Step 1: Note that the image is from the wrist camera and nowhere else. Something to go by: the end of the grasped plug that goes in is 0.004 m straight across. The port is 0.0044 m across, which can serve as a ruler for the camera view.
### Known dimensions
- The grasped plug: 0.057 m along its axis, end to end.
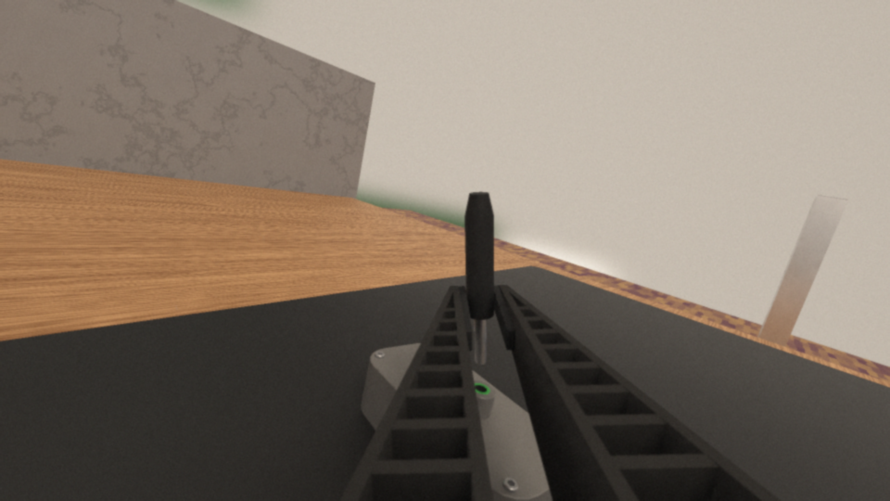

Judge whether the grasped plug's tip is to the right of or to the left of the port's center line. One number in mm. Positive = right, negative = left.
-2.2
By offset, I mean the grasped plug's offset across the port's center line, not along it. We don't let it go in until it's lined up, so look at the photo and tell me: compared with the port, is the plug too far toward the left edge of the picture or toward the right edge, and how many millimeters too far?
Toward the left edge, 2.2 mm
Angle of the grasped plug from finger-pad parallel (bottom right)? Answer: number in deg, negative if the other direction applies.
1
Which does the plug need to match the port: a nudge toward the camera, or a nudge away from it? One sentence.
It needs a nudge toward the camera.
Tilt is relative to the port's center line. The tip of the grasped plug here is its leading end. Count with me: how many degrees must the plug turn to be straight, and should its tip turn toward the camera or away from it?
8 degrees, toward the camera.
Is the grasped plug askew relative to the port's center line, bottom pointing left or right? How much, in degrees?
right, 13 degrees
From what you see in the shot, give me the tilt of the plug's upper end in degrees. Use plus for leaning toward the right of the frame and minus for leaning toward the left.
-13°
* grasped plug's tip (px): [480, 362]
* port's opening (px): [480, 388]
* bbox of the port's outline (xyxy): [474, 384, 487, 392]
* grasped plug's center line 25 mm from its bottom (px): [480, 293]
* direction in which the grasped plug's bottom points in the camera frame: [0.04, 0.96, 0.28]
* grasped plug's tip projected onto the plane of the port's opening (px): [475, 385]
